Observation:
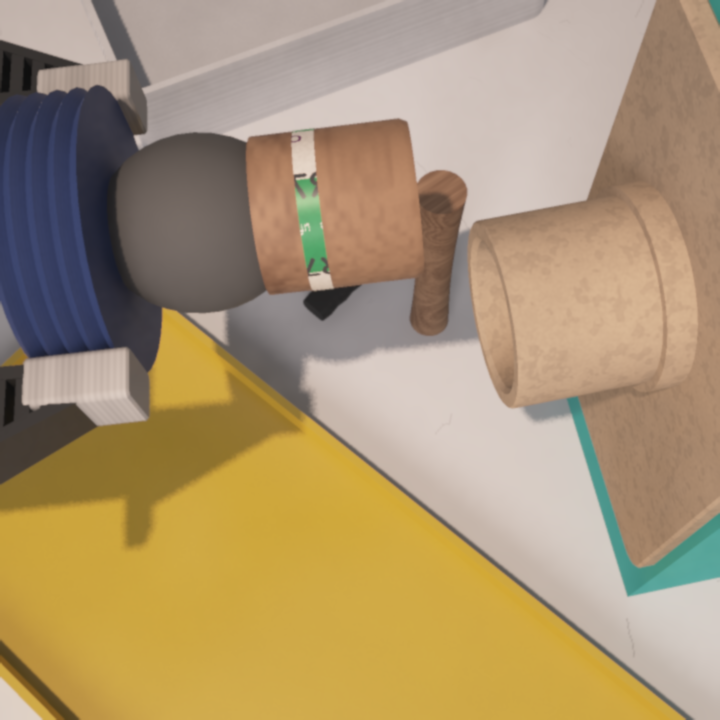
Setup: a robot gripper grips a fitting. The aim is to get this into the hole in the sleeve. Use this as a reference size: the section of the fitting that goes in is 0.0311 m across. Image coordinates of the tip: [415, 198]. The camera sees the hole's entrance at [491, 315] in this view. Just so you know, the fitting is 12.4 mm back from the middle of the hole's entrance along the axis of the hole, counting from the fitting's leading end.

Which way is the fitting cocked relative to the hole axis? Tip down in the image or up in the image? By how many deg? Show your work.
Tip at [415, 198]
50 mm back along its center line: [163, 228]
If it were straight, that would be at [161, 244]
The difference has a component of 17.7 px up in the image
At about 5.18 px/mm, that's 17.7 / 5.18 = 3.4 mm
Its rear end leans asin(3.4 / 50) = 4° that way, so its tip points down in the image
=> down, 4°
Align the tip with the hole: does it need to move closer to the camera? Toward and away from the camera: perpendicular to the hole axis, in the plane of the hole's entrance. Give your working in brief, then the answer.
Tip at [415, 198], hole at [491, 315]
Gap along the axis ≈ 12.4 mm
Pushed straight in, it lands at [476, 186]
Its miss has a component of 8.2 px closer to the camera
Scale that way ≈ 1.01 px/mm
Offset = 8.2 / 1.01 = 8.1 mm
=> no
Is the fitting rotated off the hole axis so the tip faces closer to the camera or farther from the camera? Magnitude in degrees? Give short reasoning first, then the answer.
If it were straight, the fitting would be seen about 82° from end-on
It's seen about 87° from end-on
Its rear end leans 87 - 82 = 5° farther from the camera, so its tip points closer to the camera
=> closer, 5°
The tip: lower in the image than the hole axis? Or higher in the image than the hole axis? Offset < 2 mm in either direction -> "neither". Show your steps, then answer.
Tip at [415, 198], hole at [491, 315]
Gap along the axis ≈ 12.4 mm
Pushed straight in, it lands at [476, 186]
Its miss has a component of 129.1 px up in the image
Scale that way ≈ 4.97 px/mm
Offset = 129.1 / 4.97 = 26.0 mm
=> higher
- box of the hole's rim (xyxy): [471, 241, 512, 389]
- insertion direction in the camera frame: [0.98, -0.19, 0.06]
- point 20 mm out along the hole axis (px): [396, 333]
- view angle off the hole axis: 79°
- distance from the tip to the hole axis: 27.2 mm
